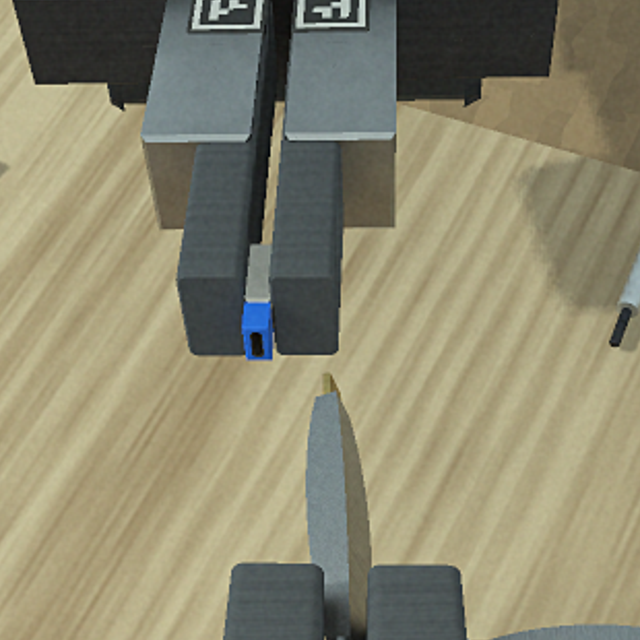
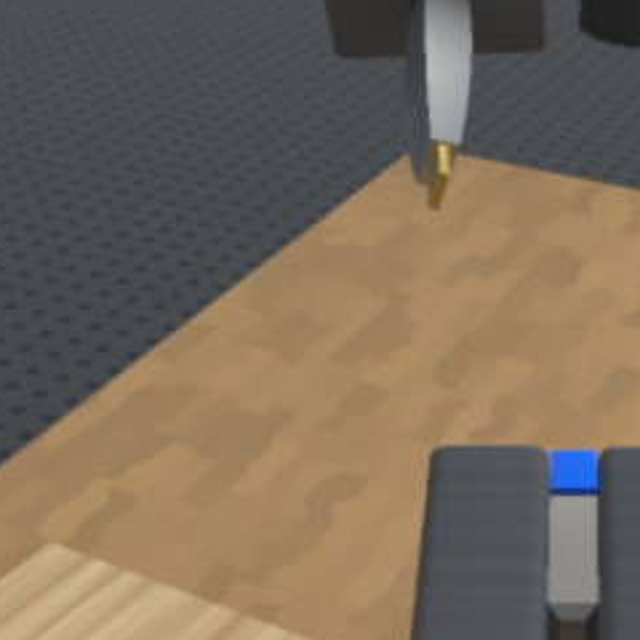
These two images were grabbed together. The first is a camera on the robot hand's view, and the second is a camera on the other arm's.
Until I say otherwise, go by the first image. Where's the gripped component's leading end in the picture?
(331, 383)
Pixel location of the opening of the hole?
(257, 344)
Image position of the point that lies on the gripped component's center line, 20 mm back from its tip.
(336, 476)
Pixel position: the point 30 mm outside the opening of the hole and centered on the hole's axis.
(245, 469)
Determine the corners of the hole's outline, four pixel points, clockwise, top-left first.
(251, 333), (260, 333), (262, 355), (254, 355)
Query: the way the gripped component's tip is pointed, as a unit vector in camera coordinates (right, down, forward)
[-0.03, -0.79, 0.61]
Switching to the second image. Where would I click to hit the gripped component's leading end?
(438, 191)
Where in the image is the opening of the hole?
(573, 478)
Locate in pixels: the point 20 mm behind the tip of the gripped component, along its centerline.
(437, 97)
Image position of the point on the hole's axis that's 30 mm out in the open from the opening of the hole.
(574, 315)
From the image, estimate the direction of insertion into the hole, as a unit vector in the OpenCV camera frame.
[-0.01, 0.67, -0.74]
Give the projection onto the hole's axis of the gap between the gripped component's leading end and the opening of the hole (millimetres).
27.8
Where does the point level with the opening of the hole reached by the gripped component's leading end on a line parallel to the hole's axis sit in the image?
(420, 338)
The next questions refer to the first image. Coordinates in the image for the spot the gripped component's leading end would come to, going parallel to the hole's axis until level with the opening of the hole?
(337, 265)
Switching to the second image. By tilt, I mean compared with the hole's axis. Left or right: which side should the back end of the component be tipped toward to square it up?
Right
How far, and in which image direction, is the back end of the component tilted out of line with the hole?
4.4° to the left
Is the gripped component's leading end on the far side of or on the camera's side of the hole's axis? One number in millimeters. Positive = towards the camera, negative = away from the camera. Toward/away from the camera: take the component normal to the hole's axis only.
17.9
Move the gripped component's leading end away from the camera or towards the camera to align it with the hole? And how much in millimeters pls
17.9 mm away
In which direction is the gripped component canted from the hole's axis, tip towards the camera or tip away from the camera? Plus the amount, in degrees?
3.0° away
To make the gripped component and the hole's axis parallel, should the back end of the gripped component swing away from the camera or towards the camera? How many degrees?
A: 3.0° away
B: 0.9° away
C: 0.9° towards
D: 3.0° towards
A
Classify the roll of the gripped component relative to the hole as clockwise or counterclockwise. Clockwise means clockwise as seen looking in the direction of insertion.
Counterclockwise
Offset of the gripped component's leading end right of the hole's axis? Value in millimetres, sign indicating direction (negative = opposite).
-17.0
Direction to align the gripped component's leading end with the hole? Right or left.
Right
